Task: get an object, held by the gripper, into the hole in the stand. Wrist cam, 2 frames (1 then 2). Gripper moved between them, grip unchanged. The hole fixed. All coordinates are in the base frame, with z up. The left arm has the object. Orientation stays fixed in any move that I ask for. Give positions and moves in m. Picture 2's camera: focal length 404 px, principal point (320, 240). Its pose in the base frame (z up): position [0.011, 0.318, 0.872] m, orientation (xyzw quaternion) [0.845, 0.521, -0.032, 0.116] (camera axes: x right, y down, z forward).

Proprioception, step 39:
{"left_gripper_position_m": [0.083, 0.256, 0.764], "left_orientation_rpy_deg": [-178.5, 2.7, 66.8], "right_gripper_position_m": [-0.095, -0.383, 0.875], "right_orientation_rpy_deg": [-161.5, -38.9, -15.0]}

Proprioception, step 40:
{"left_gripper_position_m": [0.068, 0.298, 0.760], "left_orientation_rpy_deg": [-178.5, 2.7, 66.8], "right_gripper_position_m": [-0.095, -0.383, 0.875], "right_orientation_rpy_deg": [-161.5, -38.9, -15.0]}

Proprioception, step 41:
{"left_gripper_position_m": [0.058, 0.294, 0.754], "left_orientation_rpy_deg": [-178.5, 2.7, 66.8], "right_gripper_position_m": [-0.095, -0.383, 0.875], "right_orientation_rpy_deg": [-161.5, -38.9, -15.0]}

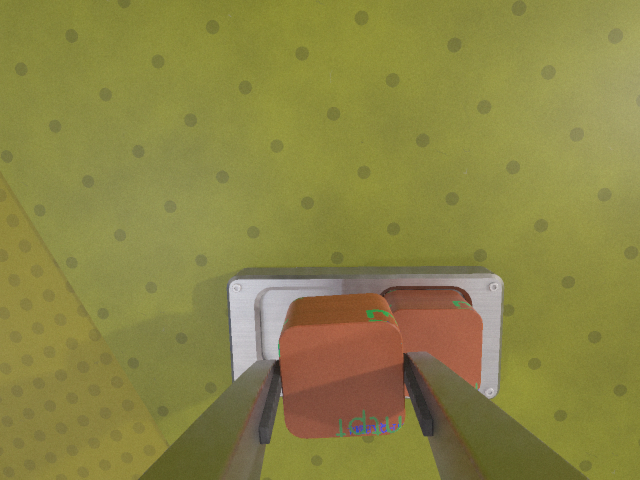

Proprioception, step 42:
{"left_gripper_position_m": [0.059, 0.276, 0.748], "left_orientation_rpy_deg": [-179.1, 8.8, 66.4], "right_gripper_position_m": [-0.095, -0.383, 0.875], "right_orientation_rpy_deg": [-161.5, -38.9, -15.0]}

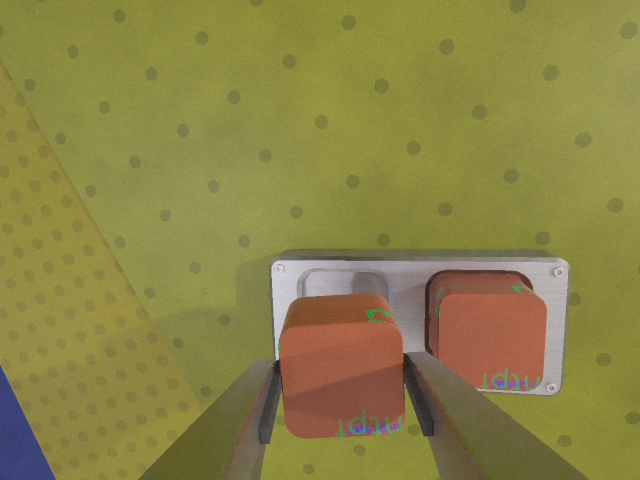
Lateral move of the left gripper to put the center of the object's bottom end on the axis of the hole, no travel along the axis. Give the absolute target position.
[0.059, 0.274, 0.748]
